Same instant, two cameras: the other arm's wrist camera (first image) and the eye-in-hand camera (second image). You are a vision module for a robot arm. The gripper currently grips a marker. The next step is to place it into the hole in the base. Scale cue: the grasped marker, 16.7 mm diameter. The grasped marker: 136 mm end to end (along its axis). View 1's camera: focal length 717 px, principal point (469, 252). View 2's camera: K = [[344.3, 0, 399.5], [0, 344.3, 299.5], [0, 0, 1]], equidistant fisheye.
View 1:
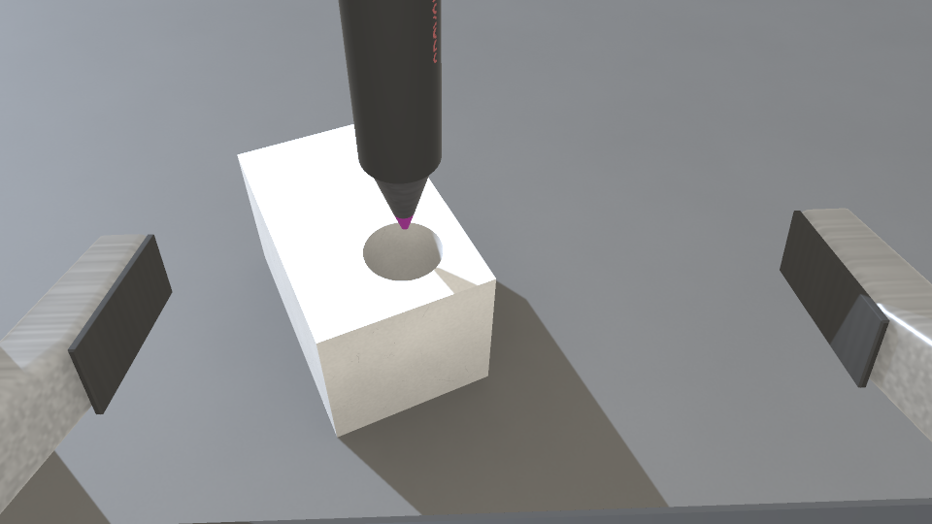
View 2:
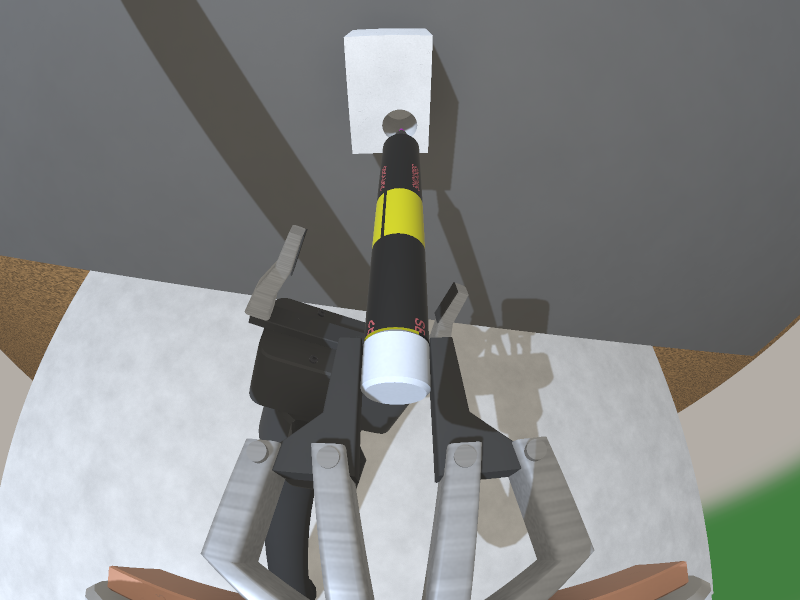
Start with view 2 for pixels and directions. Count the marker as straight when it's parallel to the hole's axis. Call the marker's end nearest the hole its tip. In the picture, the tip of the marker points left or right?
right

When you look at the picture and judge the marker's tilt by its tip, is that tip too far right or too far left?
The tip is too far right.

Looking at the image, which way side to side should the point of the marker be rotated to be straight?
Left

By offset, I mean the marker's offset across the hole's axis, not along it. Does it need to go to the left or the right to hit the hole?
left

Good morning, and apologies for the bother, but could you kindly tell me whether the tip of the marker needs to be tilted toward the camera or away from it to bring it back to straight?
Away

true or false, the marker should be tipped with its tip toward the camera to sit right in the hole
false
